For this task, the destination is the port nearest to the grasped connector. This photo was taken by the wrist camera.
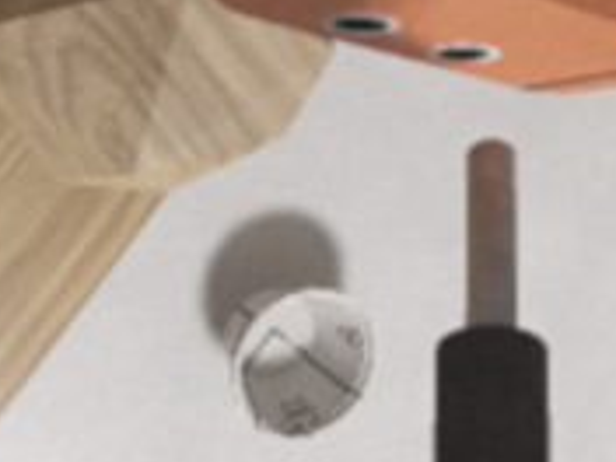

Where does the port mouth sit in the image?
[463, 52]
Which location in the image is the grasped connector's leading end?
[491, 147]
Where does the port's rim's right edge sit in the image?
[490, 53]
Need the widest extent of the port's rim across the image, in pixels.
53
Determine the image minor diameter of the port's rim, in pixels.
13
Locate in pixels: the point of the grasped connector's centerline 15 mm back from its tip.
[491, 314]
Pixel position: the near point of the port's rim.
[463, 46]
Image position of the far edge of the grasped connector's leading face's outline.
[491, 157]
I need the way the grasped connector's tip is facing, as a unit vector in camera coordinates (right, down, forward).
[0.04, -0.83, 0.56]
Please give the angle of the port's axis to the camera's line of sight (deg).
76
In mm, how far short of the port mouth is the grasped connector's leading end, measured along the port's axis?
7 mm
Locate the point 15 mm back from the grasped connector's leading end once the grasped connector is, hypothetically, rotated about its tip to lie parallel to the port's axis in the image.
[488, 337]
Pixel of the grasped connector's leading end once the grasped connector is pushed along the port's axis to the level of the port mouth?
[492, 58]
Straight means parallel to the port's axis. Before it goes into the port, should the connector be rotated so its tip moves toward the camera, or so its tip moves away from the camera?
It should be rotated so its tip moves toward the camera.
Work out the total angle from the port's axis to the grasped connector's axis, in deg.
24
